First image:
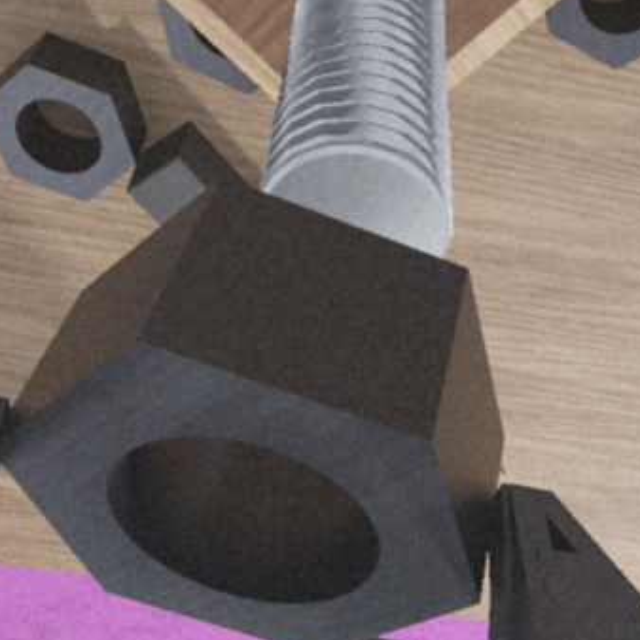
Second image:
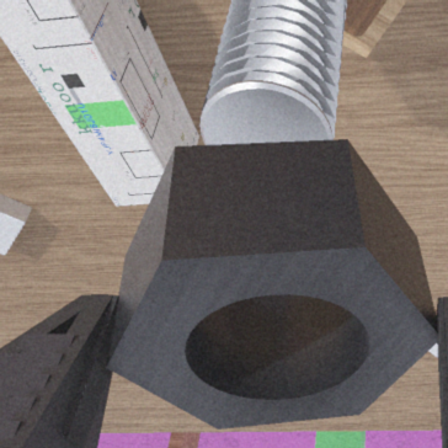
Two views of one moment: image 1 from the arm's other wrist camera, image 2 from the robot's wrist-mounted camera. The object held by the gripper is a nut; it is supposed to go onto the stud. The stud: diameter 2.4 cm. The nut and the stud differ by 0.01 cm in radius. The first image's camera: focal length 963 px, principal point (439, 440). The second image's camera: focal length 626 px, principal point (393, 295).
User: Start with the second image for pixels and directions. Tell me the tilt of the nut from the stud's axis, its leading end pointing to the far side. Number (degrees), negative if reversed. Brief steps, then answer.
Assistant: If it were straight, the nut would be seen about 51° from end-on
It's seen about 45° from end-on
Its tail end leans 51 - 45 = 6° to the near side, so its leading end points to the far side
Answer: 6

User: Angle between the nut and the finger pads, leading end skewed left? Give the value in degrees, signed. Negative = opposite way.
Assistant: 9

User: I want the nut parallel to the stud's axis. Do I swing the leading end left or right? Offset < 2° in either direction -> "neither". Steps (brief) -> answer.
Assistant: Leading end at (275, 244)
20 mm back along its center line: (280, 350)
If it were straight, that would be at (259, 357)
The difference has a component of 18.9 px right
At about 7.5 px/mm, that's 18.9 / 7.5 = 2.5 mm
Its tail end leans asin(2.5 / 20) = 7° that way, so its leading end points left
Answer: right
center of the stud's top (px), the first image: (353, 235)
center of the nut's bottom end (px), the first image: (301, 364)
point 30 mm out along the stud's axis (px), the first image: (338, 419)
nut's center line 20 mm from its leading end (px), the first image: (245, 524)
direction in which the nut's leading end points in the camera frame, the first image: [0.15, -0.75, 0.64]
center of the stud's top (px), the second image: (267, 140)
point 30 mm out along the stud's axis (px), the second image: (242, 277)
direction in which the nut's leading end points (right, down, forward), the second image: [-0.15, -0.76, 0.63]
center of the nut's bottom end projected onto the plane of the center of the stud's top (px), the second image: (291, 141)
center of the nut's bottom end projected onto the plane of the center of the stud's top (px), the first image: (318, 226)

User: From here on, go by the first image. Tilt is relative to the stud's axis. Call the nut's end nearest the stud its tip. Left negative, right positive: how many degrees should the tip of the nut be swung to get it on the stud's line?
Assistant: -9°

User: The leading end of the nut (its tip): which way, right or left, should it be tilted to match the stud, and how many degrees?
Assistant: Left, 9°
